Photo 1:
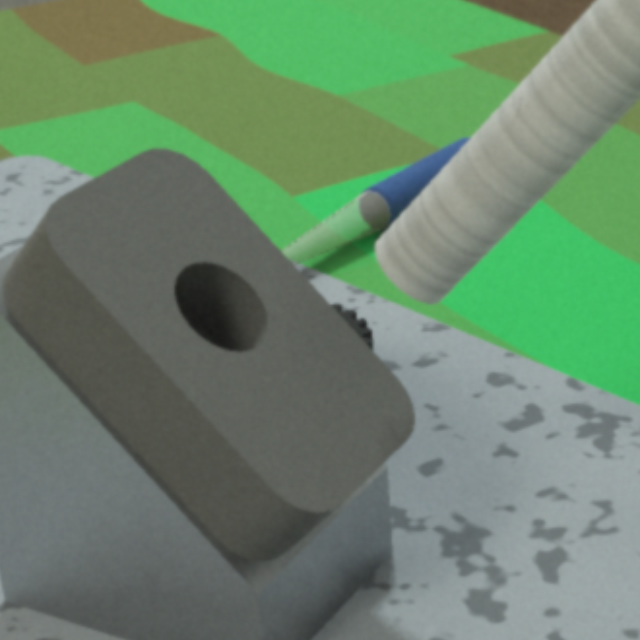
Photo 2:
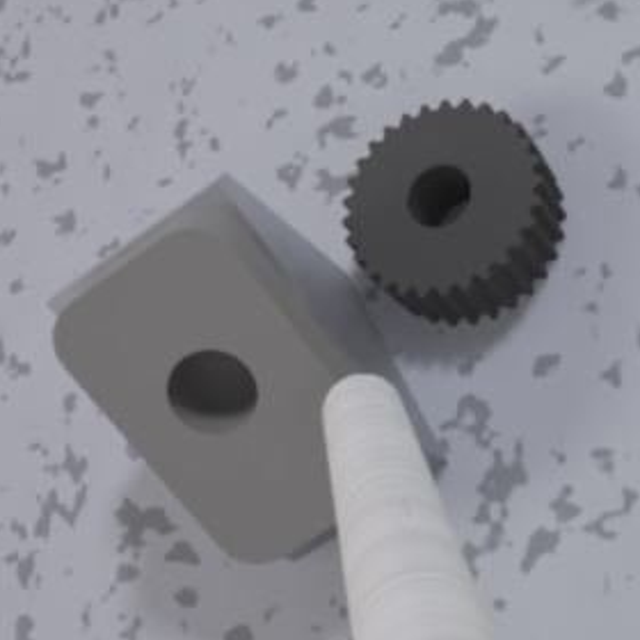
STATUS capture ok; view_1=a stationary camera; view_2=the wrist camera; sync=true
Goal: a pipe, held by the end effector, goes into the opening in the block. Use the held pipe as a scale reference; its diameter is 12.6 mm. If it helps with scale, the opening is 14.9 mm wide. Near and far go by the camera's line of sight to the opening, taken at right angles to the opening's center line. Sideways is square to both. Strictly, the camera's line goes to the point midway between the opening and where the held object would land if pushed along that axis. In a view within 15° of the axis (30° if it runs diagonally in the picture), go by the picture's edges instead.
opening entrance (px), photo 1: [222, 306]
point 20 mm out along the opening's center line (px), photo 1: [297, 220]
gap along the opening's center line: 12.2 mm
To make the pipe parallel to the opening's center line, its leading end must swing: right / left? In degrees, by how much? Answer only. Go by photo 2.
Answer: 4° right
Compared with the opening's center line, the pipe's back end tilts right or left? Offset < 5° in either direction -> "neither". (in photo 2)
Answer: neither
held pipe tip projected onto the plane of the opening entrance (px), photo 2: [365, 386]
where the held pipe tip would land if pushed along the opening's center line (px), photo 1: [362, 317]
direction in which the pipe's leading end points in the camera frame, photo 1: [-0.57, 0.56, 0.60]
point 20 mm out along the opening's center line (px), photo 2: [192, 439]
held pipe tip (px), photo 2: [363, 413]
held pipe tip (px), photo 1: [410, 269]
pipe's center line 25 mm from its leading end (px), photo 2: [376, 462]
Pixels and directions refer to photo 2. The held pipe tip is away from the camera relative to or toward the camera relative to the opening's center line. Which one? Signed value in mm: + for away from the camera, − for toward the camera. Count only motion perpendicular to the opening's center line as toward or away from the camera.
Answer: -7.5
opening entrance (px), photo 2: [212, 392]
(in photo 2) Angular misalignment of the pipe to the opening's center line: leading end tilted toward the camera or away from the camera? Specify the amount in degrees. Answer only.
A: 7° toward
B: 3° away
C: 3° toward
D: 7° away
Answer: D
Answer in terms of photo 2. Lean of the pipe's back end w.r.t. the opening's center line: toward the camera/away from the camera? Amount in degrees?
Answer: 7° toward
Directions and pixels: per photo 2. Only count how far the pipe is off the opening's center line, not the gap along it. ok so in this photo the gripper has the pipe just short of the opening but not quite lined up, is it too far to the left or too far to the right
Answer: too far to the right
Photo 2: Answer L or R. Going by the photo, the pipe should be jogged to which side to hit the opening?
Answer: L
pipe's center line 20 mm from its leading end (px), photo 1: [500, 174]
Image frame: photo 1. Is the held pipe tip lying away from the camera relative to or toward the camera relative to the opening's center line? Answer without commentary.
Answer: away
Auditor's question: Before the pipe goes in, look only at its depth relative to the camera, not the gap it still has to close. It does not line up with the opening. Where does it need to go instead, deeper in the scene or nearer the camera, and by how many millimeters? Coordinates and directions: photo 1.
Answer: Nearer the camera, 19.6 mm
